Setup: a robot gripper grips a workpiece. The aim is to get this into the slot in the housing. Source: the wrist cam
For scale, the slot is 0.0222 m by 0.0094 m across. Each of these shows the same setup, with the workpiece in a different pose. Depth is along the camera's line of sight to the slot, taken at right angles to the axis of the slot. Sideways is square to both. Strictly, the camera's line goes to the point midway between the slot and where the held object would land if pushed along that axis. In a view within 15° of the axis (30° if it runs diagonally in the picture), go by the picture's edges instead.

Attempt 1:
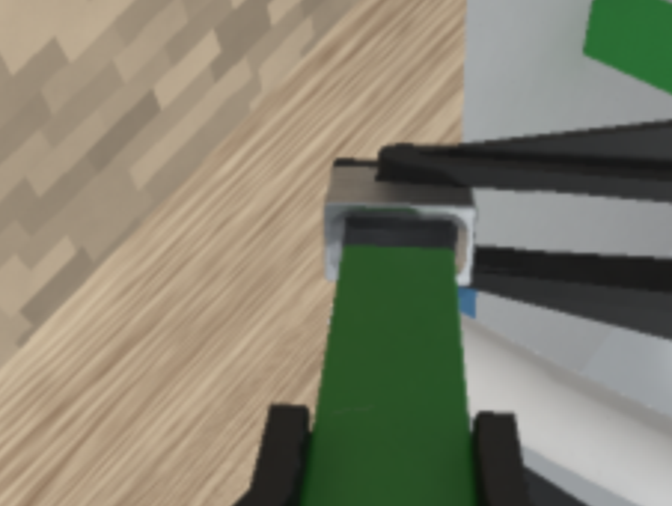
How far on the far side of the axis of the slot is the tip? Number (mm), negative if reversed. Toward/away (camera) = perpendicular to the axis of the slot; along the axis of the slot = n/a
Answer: 0.0
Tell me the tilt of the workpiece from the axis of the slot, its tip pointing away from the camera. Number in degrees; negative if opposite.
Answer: 0.0
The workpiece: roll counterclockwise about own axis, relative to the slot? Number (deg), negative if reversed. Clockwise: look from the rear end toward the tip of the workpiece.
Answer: 0.0
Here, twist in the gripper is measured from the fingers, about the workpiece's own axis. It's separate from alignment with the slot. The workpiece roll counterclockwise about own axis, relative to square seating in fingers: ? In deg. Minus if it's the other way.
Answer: 0.0
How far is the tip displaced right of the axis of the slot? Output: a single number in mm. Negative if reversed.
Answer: 0.0
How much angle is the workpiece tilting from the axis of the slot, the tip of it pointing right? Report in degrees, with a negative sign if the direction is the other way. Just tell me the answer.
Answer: 0.0
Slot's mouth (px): x=398, y=245
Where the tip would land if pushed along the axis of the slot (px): x=398, y=245
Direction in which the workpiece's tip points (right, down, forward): [0.03, -0.60, 0.80]
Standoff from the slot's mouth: 8.3 mm

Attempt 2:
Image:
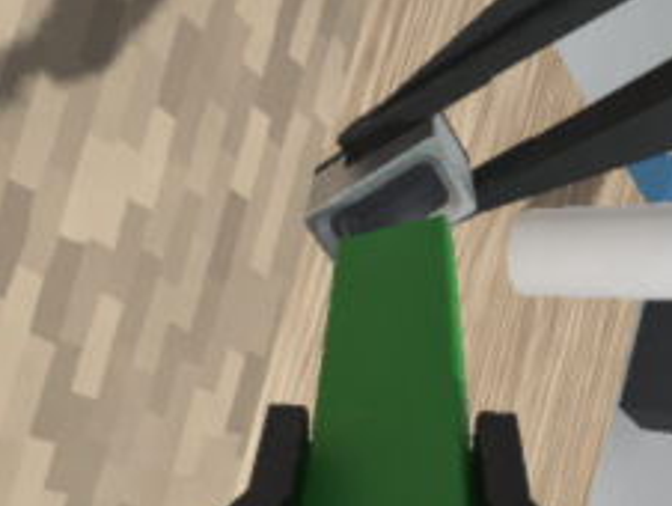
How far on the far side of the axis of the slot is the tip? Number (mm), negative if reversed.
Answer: 2.5
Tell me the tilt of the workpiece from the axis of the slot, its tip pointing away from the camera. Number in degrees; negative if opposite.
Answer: -2.2
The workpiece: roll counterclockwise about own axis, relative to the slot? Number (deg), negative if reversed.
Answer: -17.0
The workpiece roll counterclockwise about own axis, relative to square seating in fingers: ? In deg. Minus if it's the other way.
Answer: 16.7
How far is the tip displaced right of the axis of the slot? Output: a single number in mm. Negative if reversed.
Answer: 1.5
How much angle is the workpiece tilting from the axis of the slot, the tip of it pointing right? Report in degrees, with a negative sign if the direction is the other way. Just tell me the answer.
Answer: -0.3
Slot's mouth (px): x=388, y=214
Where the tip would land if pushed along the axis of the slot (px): x=396, y=228
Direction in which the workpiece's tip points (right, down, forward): [0.03, -0.66, 0.75]
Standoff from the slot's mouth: 6.4 mm

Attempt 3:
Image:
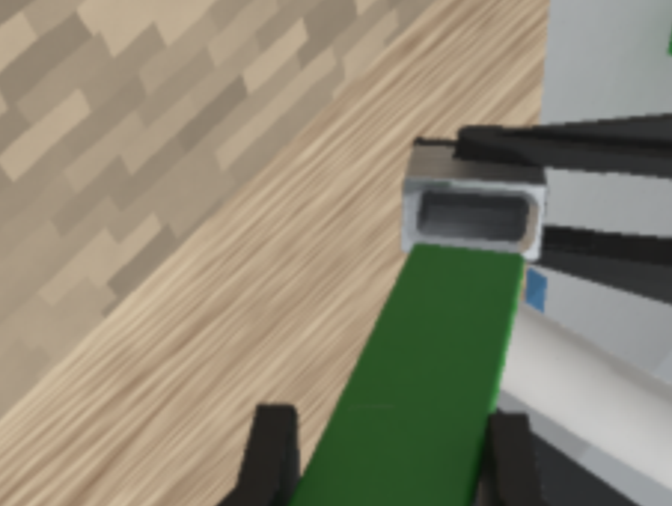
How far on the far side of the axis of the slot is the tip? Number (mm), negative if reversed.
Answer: -0.3
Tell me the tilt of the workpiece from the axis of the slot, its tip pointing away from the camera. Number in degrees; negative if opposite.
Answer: -0.4
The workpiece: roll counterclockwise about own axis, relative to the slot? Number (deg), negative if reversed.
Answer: 0.0
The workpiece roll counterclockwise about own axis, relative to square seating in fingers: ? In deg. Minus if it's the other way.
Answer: 0.1
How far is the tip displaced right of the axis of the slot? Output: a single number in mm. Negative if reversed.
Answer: -0.1
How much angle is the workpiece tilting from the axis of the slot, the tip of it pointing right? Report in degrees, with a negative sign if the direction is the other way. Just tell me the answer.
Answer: 6.0
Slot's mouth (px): x=471, y=220
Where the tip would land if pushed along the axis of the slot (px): x=471, y=218
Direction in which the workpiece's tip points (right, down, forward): [0.22, -0.59, 0.77]
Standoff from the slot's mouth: 22.2 mm

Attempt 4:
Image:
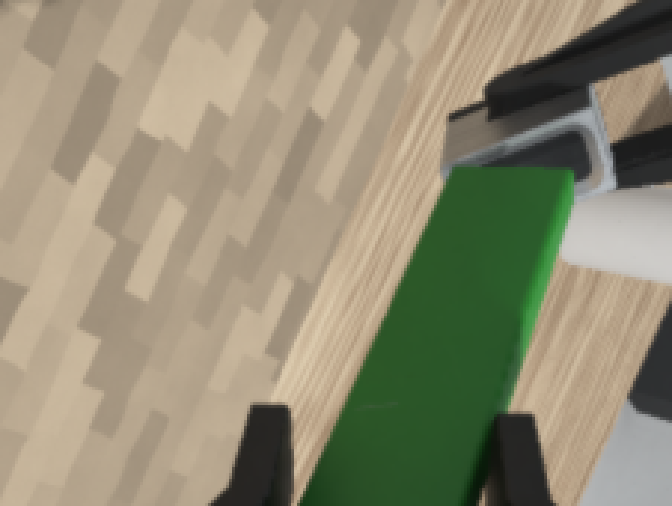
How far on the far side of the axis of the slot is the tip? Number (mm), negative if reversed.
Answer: -5.1
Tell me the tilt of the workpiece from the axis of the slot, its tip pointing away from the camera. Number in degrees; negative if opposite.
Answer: -10.8
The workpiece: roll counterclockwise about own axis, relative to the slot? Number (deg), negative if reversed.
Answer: -16.3
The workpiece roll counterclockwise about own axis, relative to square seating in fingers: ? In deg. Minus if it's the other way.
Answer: 11.8
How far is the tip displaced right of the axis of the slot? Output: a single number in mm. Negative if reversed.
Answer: -2.3
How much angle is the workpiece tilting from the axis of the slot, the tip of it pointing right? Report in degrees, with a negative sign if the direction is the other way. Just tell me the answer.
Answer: 12.7
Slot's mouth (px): x=526, y=178
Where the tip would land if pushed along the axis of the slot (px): x=513, y=151
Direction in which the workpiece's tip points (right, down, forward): [0.31, -0.77, 0.55]
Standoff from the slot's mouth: 13.2 mm

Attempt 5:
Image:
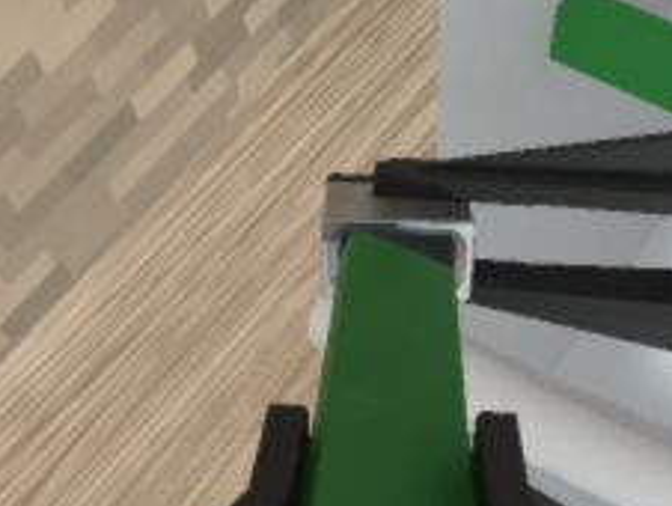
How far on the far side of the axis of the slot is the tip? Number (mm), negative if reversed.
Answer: -1.9
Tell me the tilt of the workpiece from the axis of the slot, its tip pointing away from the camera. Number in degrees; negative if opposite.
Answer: -0.1
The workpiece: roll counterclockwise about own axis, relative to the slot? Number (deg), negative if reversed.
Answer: -21.2
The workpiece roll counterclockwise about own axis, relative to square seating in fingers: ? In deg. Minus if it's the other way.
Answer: -21.2
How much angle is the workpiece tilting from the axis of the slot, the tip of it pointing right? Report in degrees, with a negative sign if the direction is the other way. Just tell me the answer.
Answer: 2.1
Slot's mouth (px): x=397, y=262
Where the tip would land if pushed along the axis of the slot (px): x=397, y=252
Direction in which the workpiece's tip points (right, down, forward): [0.03, -0.60, 0.80]
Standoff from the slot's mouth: 5.4 mm

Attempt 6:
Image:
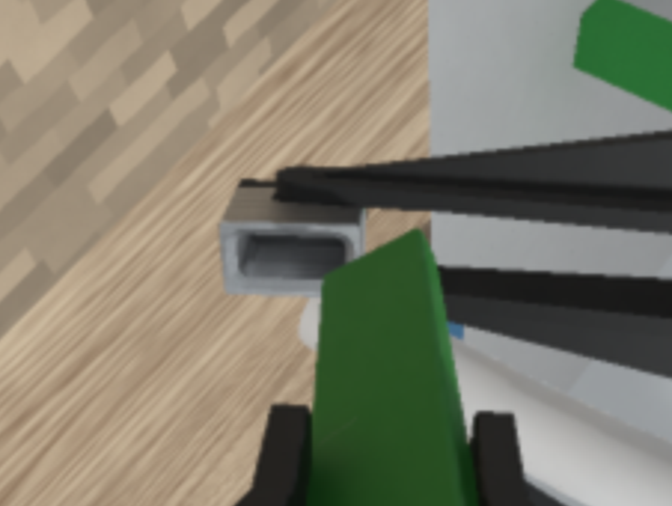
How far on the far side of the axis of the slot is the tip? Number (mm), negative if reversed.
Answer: -10.2
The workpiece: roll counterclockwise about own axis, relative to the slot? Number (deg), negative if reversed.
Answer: 29.7
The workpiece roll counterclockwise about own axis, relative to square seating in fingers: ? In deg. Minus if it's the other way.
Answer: 29.7
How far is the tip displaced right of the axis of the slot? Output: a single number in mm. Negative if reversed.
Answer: 16.6
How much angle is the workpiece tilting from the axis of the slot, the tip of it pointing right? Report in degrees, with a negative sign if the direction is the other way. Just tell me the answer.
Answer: -3.0
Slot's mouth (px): x=290, y=261
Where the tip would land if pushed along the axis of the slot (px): x=381, y=231
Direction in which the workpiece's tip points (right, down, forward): [-0.02, -0.59, 0.80]
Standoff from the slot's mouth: 17.4 mm

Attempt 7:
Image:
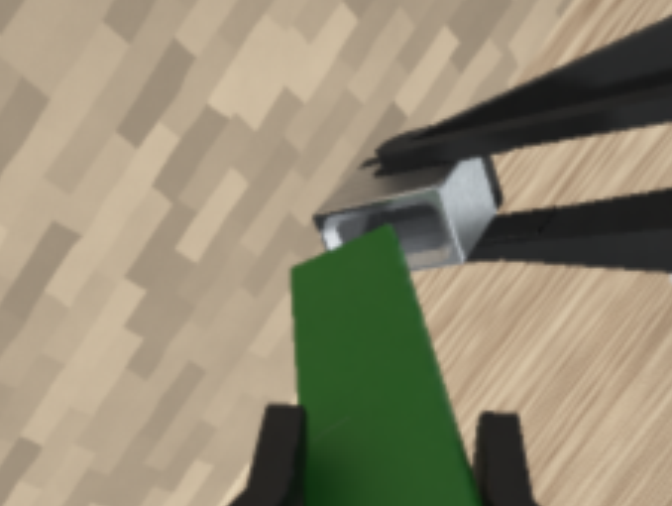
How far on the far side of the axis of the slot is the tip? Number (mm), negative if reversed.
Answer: -0.6
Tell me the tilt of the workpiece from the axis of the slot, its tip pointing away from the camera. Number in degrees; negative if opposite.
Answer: 23.0
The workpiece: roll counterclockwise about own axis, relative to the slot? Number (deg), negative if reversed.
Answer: 1.1
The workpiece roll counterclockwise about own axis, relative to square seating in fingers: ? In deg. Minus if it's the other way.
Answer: 24.0
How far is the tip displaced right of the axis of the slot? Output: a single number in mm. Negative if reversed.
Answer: -2.9
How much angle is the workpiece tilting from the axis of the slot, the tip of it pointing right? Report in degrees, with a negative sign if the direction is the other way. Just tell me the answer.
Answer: -19.3
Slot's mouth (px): x=385, y=239
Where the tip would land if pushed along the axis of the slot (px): x=375, y=227
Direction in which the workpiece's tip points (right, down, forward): [-0.11, -0.61, 0.79]
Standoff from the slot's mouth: 13.4 mm

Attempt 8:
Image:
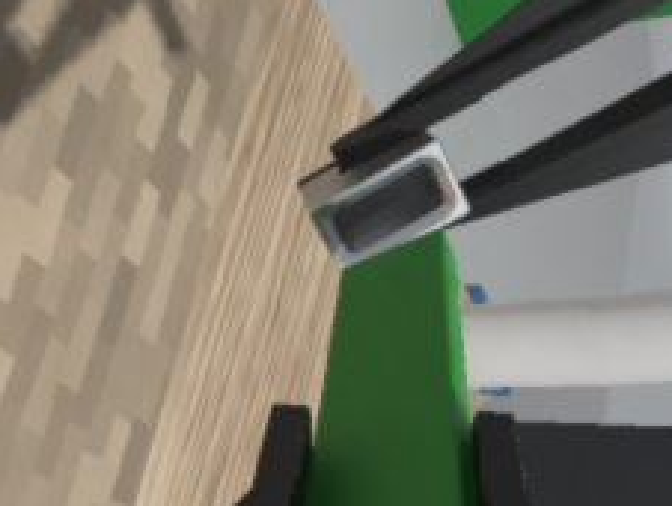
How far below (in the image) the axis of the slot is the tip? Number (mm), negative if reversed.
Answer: 5.1
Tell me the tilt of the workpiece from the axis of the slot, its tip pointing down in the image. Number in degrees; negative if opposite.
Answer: -6.2
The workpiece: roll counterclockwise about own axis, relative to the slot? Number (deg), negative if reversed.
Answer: -1.7
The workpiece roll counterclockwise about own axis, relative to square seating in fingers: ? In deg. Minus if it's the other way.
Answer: 25.7
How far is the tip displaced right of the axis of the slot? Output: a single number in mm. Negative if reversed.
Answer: -1.5
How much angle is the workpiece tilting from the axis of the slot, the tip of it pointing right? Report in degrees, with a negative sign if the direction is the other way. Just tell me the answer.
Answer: 11.1
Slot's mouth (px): x=390, y=212
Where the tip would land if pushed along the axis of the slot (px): x=382, y=238
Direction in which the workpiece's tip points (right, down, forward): [0.03, -0.60, 0.80]
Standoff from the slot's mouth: 16.4 mm
